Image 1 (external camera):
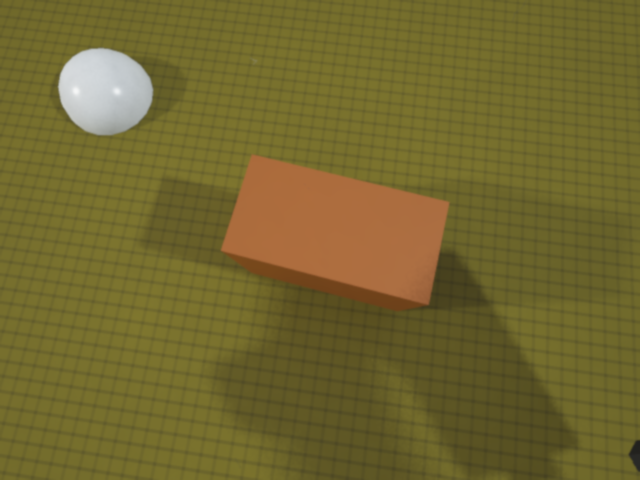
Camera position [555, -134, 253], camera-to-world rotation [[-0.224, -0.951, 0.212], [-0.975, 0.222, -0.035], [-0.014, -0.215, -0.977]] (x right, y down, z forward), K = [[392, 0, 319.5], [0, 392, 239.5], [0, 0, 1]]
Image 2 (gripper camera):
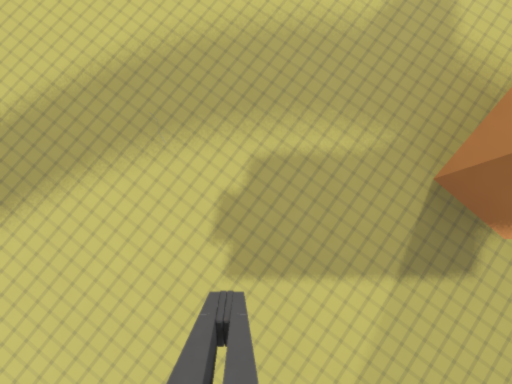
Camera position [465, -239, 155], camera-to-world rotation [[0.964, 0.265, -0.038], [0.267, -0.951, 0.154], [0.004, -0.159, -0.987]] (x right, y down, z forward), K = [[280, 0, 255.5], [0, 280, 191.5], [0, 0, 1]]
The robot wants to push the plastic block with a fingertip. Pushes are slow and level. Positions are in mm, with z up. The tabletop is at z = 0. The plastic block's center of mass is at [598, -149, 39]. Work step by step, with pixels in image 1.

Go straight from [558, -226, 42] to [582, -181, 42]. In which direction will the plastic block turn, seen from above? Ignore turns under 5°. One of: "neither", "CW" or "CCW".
Center of mass: [334, 243]
Path: [491, 280] to [397, 257]
The line of the push goes through the center of mass.
That leaves almost no lever to turn it.
Answer: neither
